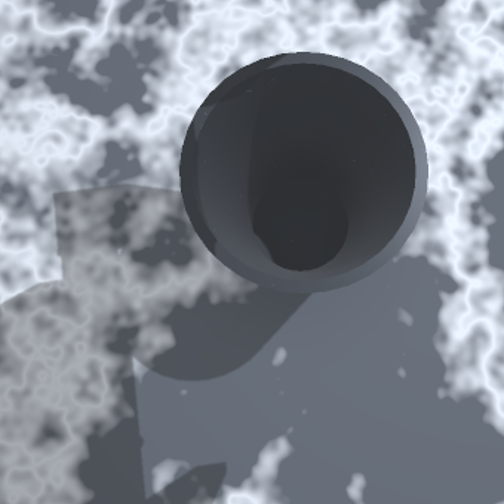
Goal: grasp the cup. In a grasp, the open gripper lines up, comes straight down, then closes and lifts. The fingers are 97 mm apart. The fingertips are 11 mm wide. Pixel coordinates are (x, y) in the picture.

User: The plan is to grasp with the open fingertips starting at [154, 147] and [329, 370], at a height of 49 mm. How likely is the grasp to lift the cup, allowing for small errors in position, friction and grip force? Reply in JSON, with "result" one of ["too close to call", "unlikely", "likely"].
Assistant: {"result": "too close to call"}
